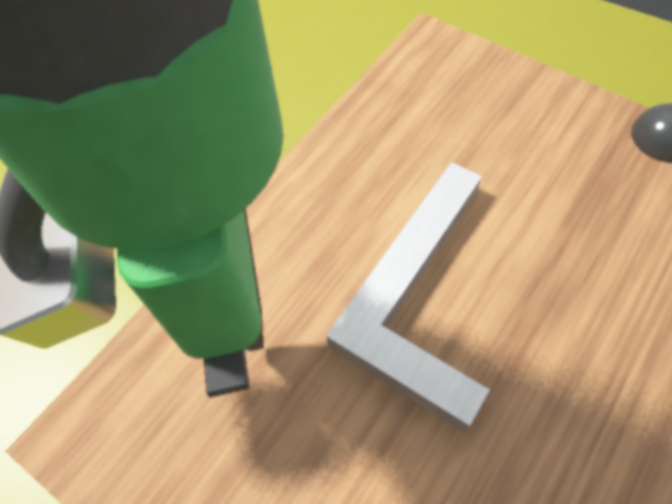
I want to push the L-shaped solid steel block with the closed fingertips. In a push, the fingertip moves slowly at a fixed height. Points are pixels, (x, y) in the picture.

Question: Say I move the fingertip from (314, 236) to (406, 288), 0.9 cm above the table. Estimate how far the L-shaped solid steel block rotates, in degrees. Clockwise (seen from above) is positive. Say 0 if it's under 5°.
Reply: 0
